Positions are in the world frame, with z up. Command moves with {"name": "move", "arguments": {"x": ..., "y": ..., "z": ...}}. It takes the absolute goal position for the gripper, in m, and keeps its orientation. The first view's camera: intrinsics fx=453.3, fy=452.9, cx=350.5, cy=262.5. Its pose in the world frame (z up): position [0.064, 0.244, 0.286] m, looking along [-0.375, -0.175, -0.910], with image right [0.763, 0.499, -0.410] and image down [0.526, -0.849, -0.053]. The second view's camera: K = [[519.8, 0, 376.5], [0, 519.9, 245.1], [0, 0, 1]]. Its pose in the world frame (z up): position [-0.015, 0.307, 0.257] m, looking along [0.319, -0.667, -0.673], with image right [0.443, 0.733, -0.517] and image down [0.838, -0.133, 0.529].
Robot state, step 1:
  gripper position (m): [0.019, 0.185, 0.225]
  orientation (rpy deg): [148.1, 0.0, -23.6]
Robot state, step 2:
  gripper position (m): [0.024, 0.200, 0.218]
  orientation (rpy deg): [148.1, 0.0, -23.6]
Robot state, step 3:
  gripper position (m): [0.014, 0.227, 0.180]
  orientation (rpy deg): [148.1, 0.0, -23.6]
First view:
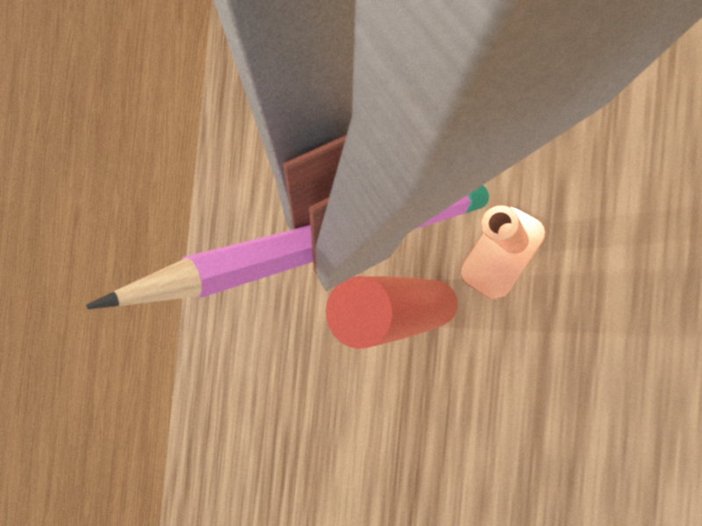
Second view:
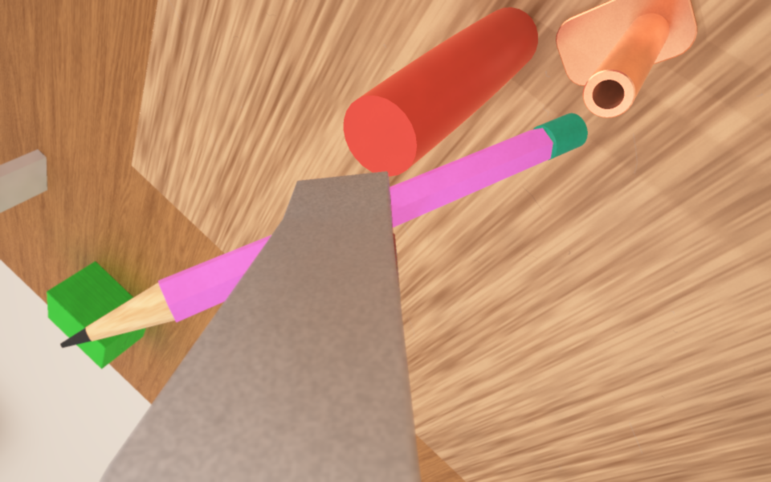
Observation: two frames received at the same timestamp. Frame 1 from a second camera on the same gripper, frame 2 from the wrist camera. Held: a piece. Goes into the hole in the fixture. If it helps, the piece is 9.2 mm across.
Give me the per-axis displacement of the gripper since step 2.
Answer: [-0.010, 0.027, -0.038]

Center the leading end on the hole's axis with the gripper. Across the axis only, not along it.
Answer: {"name": "move", "arguments": {"x": 0.019, "y": 0.225, "z": 0.180}}

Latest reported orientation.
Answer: [148.1, 0.0, -23.6]
